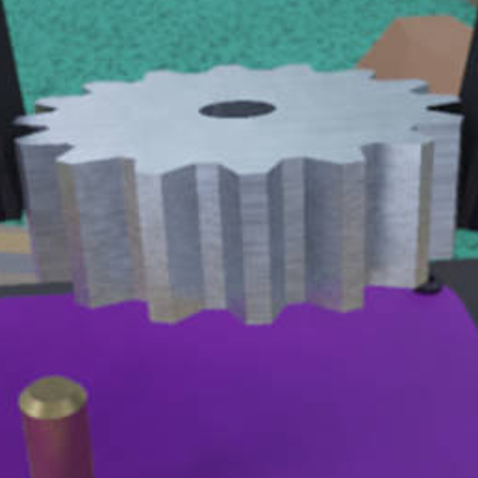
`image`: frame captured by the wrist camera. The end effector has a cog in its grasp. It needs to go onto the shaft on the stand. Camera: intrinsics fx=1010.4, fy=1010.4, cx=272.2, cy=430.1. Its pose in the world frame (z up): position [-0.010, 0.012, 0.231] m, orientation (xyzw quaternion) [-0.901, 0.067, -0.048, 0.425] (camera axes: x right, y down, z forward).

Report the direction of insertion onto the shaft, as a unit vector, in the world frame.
[0.00, 0.00, -1.00]

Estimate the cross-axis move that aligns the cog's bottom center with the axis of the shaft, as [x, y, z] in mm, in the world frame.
[-24.1, -4.9, 0.0]

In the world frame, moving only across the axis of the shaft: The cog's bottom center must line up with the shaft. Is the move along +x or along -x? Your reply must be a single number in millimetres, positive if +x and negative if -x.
-24.1

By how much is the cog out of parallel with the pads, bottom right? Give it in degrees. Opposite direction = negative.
3

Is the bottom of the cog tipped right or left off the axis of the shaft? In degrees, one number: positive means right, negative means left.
2

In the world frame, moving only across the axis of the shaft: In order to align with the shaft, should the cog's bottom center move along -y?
Yes

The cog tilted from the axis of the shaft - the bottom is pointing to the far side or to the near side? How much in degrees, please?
9° to the near side

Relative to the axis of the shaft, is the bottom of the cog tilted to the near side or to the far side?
Near side

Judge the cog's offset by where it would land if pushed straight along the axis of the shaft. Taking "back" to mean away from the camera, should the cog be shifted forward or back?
forward

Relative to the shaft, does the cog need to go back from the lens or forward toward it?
Forward toward the lens, 5.8 mm.
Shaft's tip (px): x=51, y=389
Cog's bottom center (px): x=243, y=237
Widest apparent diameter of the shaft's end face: 45 px
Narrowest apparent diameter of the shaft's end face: 26 px
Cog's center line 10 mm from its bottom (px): x=239, y=152
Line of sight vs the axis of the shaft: 54°
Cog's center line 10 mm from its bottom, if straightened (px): x=244, y=157
